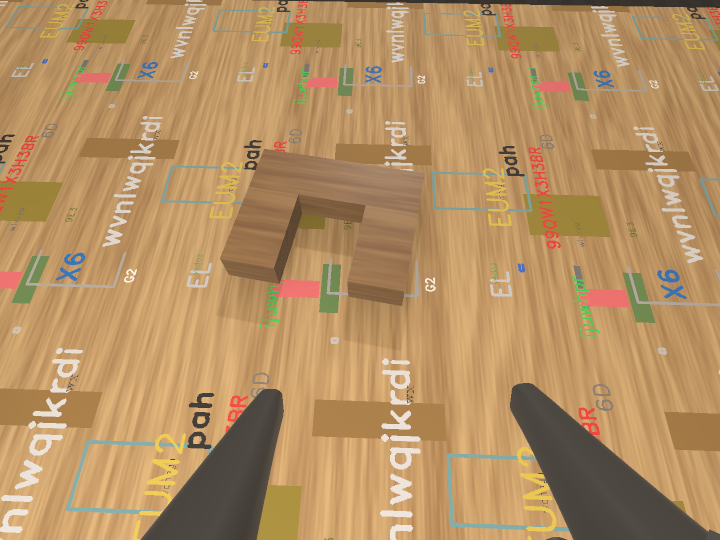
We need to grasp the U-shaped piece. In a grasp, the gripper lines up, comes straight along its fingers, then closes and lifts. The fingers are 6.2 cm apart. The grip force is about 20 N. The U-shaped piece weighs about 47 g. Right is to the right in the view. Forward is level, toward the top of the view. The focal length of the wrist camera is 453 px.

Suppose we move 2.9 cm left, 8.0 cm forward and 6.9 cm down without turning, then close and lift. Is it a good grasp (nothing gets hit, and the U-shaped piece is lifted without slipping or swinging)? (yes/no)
no

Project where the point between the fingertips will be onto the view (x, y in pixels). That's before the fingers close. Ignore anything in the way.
(322, 266)

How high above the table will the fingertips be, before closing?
0.7 cm
